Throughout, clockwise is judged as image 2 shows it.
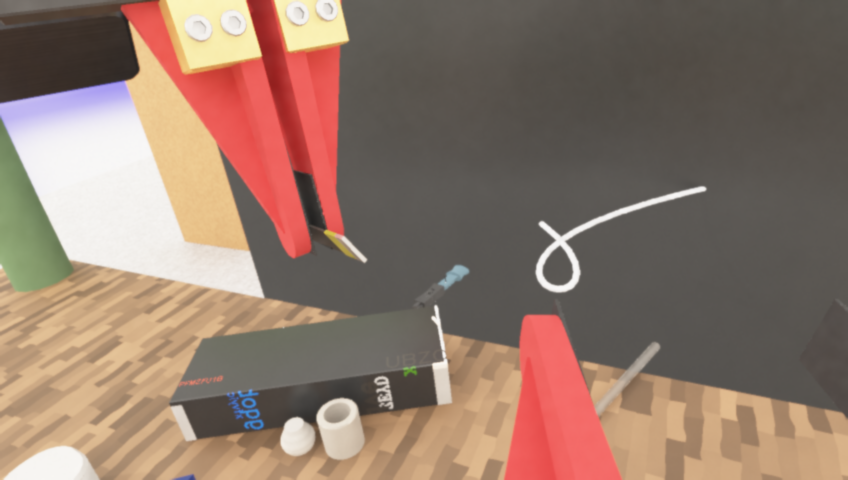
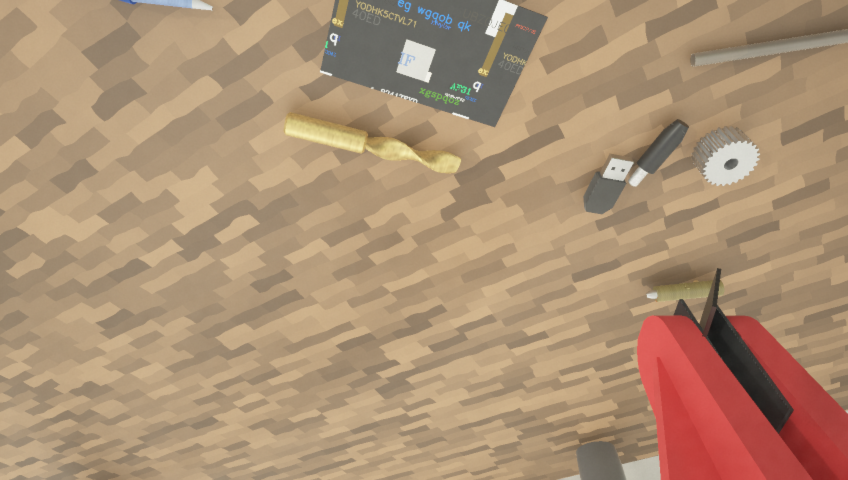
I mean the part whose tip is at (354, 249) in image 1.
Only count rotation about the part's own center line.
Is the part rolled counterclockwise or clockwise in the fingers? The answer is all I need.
Clockwise
